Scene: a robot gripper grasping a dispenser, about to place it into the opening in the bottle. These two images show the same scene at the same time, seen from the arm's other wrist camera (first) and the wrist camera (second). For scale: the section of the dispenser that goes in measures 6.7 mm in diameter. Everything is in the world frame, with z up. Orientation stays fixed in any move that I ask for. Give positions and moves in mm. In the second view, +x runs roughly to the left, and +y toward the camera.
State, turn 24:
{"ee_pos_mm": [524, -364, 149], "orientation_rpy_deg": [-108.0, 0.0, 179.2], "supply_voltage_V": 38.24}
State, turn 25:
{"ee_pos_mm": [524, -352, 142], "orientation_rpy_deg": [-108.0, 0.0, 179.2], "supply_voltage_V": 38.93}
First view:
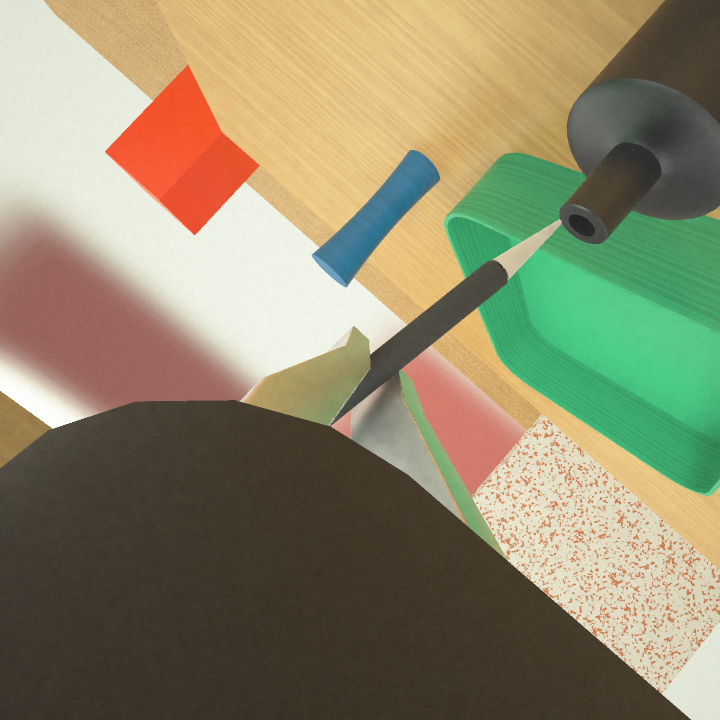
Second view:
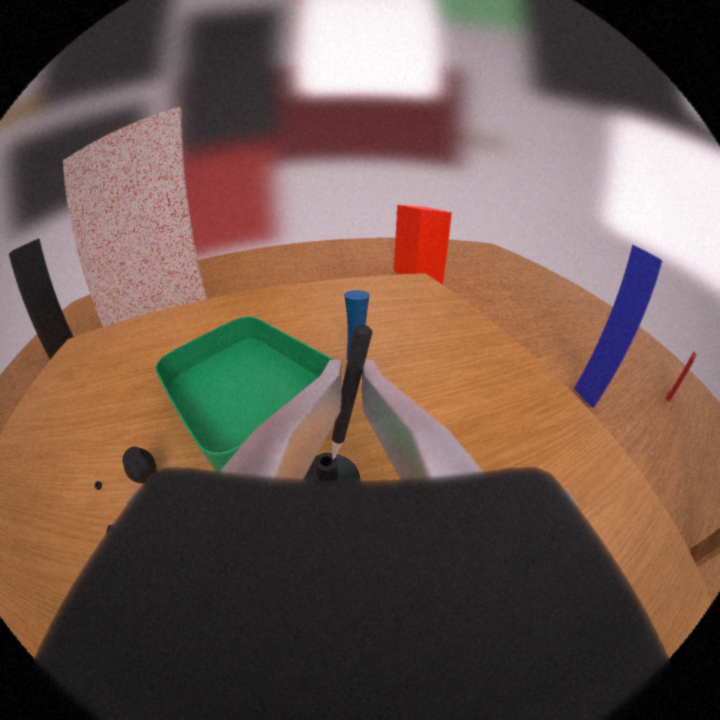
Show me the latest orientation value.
[-108.0, 0.0, 179.2]
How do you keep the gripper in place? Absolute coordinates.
[524, -352, 142]
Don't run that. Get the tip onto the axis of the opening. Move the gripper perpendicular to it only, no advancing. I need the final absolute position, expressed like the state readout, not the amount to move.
[529, -352, 142]
